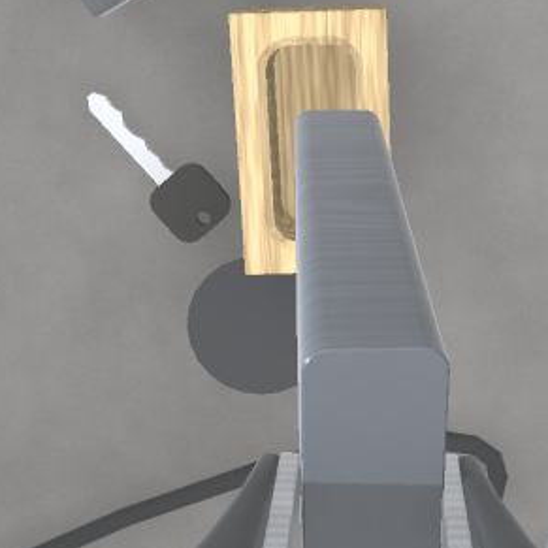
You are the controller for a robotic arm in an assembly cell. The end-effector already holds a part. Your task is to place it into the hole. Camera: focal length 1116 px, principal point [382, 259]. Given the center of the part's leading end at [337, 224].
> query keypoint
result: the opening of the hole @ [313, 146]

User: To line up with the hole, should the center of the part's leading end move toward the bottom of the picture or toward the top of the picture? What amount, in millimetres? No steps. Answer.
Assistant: up, 2.0 mm
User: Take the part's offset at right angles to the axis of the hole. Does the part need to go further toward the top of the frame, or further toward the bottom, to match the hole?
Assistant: Further toward the top
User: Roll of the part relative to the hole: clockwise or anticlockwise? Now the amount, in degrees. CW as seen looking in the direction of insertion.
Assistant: clockwise, 2.6°
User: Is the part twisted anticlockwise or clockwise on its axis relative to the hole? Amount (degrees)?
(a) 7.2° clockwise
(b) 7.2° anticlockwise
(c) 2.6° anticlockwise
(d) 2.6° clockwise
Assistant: d
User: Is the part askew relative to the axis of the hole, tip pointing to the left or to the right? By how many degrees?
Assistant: left, 4.2°
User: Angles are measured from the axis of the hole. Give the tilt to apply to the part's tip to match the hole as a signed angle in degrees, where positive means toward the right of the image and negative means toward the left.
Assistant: +4.2°
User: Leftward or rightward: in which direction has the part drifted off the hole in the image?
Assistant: Rightward
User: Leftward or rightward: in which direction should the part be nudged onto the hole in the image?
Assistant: Leftward
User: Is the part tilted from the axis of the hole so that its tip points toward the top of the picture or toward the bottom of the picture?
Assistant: up
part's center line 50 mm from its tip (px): [352, 355]
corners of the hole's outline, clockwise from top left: [263, 46], [354, 43], [361, 241], [274, 244]
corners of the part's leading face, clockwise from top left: [294, 109], [381, 109], [376, 329], [296, 330]
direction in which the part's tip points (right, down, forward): [-0.08, -0.39, 0.92]
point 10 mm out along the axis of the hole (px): [311, 152]
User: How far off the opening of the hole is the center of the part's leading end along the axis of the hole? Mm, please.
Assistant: Unclear when looking along the axis: about 60 to 89 mm. A side view would settle it.
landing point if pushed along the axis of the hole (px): [348, 154]
